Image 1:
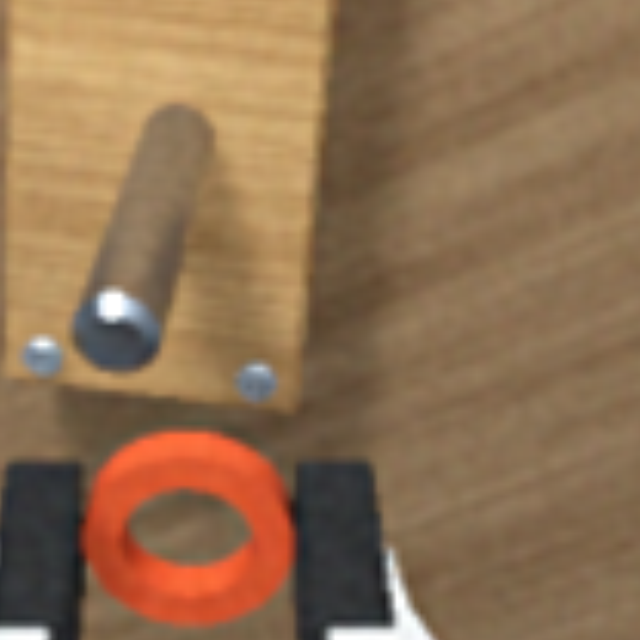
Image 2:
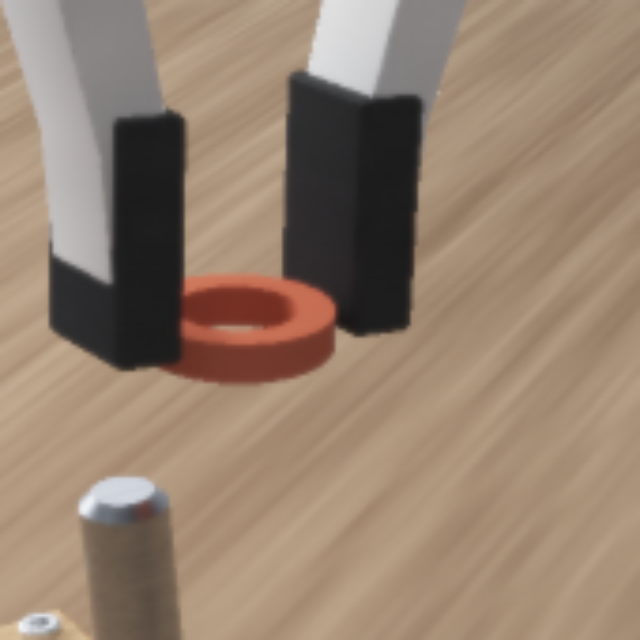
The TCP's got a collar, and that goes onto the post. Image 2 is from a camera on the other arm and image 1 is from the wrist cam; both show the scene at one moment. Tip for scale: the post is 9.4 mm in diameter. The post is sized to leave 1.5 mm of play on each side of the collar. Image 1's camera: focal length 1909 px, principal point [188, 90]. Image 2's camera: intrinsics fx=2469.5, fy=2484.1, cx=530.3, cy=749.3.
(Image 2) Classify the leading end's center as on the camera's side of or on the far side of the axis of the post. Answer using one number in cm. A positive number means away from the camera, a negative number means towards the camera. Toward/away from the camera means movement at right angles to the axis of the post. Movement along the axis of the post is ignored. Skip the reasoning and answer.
-0.3
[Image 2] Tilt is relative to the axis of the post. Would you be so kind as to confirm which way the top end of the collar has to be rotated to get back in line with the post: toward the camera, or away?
Toward
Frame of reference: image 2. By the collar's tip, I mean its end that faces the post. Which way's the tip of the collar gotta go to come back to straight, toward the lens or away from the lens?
Away
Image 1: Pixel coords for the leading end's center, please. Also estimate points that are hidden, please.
[190, 514]
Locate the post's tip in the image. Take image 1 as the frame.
[113, 343]
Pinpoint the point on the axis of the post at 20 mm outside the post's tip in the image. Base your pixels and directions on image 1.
[76, 459]
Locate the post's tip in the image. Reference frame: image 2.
[122, 490]
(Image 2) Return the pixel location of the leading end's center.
[237, 348]
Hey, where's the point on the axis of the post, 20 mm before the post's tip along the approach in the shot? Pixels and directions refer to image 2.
[103, 308]
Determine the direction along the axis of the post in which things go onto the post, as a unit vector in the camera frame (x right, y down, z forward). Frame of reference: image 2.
[0.00, 0.84, 0.54]
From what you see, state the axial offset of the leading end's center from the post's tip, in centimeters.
1.6 cm
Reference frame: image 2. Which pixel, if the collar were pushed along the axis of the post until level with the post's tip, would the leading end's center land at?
[247, 492]
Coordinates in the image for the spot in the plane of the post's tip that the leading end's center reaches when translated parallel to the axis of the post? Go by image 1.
[211, 418]
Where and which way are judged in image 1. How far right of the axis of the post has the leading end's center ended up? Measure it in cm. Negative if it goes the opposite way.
1.2
